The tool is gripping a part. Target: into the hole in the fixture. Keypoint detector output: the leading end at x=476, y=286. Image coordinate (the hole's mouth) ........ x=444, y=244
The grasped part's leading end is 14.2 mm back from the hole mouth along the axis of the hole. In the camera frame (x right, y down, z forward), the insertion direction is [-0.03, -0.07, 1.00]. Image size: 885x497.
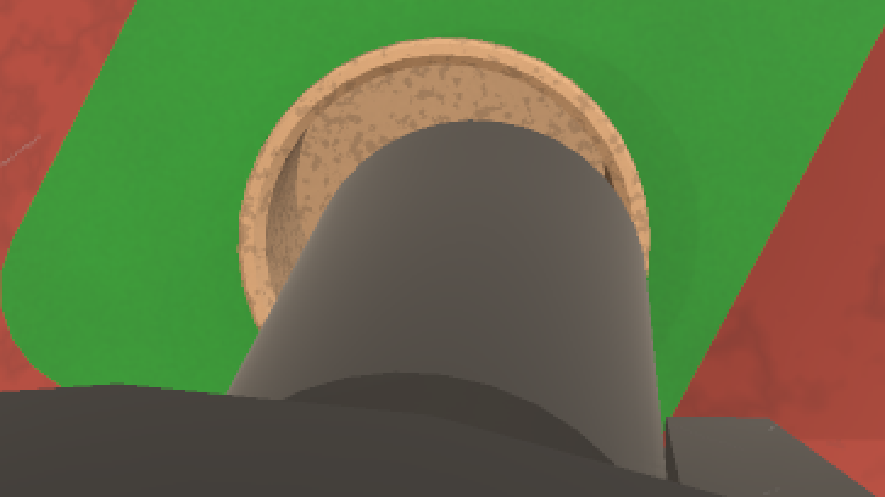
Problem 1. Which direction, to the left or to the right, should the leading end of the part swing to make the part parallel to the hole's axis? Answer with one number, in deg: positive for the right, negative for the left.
-3
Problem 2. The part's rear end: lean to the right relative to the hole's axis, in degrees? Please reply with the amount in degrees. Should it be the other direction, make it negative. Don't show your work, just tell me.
-3
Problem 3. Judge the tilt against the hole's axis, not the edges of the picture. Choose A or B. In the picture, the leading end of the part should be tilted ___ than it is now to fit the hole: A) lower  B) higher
A
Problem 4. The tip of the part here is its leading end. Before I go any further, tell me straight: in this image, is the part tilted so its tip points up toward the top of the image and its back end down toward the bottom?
Yes
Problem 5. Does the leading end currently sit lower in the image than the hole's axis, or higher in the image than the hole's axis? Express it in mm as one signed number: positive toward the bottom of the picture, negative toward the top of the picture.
+0.7
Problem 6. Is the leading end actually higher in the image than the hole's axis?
No
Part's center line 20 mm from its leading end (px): x=461, y=363
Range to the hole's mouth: 18.3 cm
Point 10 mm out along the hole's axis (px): x=441, y=268
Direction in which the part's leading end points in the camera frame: [0.02, -0.13, 0.99]
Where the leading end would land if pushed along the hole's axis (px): x=477, y=250
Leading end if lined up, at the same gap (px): x=440, y=279
